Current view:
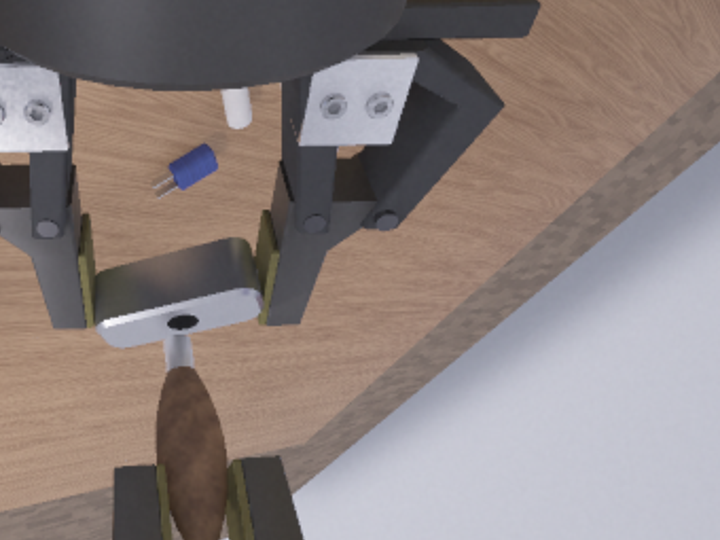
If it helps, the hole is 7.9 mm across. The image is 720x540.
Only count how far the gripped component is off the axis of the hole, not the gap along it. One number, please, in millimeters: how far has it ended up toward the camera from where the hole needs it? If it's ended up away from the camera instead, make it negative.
-4 mm

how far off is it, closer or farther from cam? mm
farther, 4 mm

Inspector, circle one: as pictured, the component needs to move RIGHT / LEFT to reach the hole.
Right

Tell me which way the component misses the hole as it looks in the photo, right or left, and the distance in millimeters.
Left, 2 millimeters

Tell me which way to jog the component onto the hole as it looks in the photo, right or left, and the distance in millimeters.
Right, 2 millimeters
